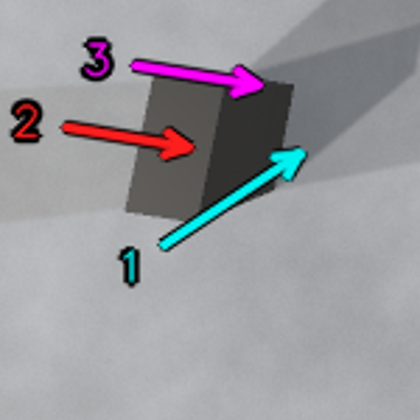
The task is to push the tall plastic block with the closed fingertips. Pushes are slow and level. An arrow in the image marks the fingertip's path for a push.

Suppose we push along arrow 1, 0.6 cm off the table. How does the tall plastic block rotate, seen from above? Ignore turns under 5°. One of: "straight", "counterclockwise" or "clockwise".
counterclockwise

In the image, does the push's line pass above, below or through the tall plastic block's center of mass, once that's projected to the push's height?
Below it

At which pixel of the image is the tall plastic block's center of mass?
(220, 139)

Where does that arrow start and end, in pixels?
From (163, 245) to (299, 154)
